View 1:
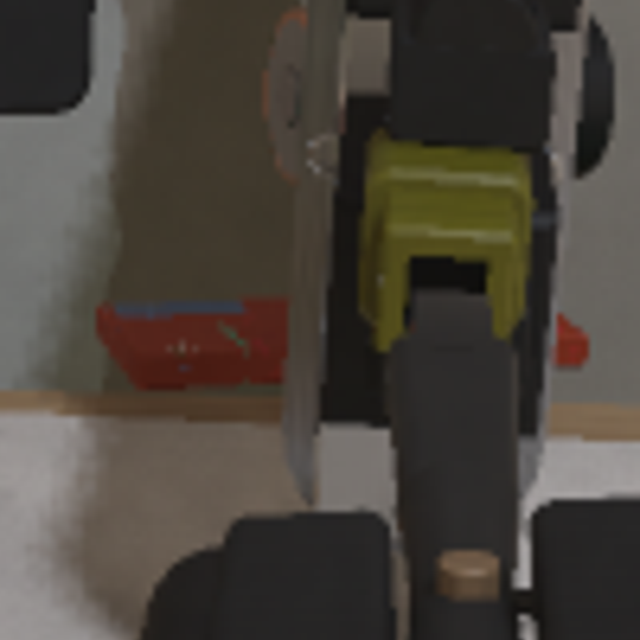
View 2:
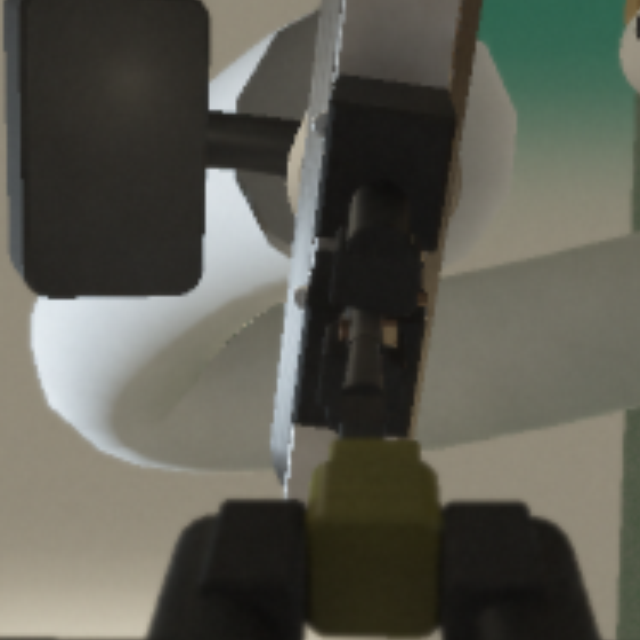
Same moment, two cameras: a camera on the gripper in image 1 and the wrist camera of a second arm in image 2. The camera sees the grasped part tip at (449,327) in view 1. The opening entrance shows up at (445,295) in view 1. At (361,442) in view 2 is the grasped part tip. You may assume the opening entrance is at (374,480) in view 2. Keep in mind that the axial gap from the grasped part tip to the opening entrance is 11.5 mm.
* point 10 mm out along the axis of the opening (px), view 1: (447,341)
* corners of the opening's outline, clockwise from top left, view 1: (408,254), (489,260), (482,336), (402,330)
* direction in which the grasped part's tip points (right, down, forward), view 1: [0.01, -0.39, 0.92]
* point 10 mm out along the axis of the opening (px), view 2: (374,447)
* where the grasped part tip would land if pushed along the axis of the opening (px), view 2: (360,480)
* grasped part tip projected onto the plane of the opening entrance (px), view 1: (447,275)
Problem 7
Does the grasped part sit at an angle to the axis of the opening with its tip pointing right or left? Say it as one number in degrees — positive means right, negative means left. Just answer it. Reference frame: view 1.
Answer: 0
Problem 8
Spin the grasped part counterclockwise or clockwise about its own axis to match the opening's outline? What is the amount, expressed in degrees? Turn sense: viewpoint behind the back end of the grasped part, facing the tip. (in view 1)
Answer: clockwise, 2°
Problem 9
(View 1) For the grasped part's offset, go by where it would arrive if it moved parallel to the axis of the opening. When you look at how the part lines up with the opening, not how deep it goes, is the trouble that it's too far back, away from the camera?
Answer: No
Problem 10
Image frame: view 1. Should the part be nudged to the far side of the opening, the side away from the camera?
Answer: Yes
